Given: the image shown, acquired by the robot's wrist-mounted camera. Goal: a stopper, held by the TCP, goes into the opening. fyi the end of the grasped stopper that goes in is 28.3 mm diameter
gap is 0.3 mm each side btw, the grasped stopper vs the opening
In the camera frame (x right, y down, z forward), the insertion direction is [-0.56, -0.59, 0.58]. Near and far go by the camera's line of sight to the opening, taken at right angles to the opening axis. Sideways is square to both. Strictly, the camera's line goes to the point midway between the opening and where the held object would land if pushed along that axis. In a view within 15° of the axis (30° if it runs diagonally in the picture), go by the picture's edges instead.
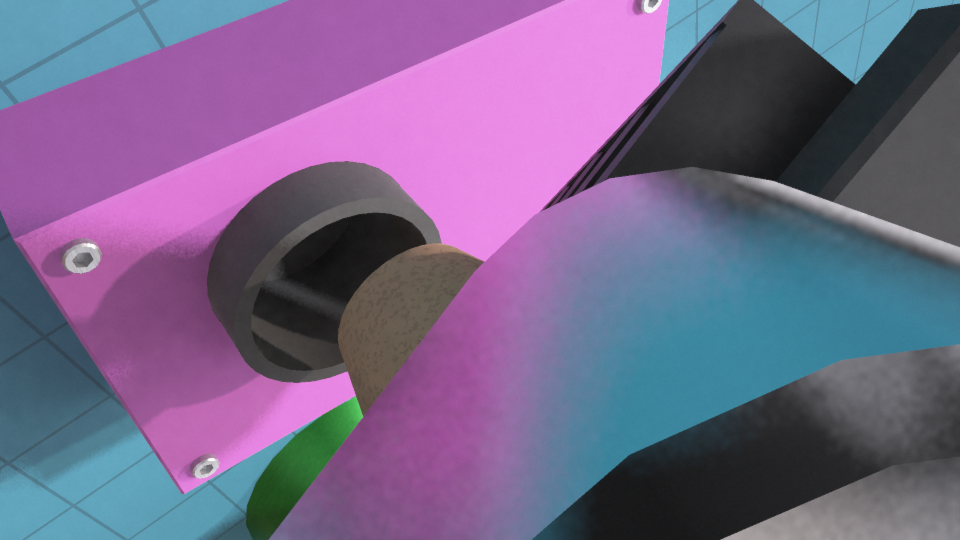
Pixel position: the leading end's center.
[407, 308]

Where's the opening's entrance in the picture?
[345, 295]

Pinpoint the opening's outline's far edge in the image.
[383, 339]

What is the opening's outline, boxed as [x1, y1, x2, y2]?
[252, 213, 429, 370]

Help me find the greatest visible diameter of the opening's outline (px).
200 px

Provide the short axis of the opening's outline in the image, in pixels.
127 px

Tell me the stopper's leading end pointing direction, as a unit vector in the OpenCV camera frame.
[-0.59, -0.58, 0.57]

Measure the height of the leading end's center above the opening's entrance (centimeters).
0.8 cm

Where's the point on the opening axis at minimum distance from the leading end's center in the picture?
[373, 331]

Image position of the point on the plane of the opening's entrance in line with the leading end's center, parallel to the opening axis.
[378, 273]

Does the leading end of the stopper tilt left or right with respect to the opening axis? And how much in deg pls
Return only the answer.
Left, 1 degree
